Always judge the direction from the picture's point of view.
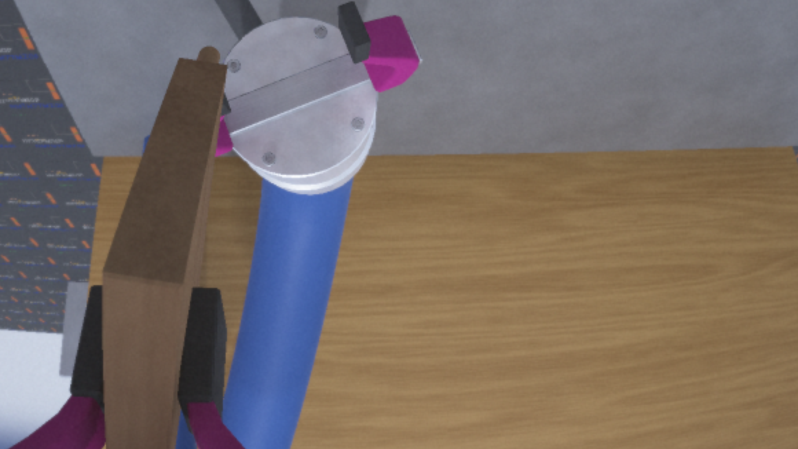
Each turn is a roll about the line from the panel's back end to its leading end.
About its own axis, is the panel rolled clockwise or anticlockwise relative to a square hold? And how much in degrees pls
10.3° clockwise
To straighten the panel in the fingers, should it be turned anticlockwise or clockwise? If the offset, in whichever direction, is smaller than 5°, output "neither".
Anticlockwise
